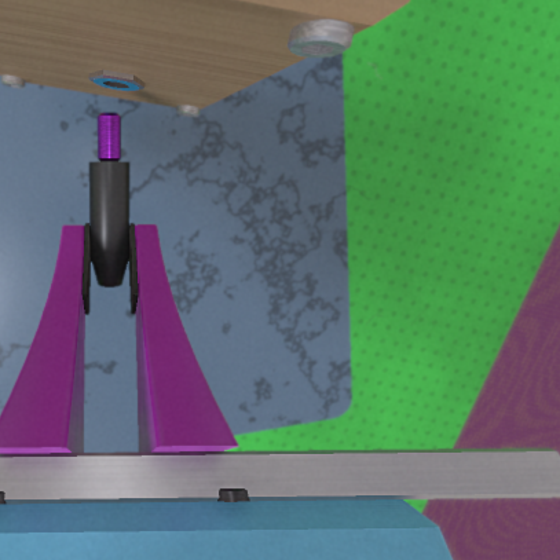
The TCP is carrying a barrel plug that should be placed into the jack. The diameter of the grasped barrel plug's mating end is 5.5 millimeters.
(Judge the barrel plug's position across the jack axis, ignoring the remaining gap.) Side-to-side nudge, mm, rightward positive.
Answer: 0.7 mm

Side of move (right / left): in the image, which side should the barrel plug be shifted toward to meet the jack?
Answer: Right

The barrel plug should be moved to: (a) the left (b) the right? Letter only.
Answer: b

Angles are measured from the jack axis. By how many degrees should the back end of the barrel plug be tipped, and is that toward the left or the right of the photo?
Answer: 9°, toward the left.
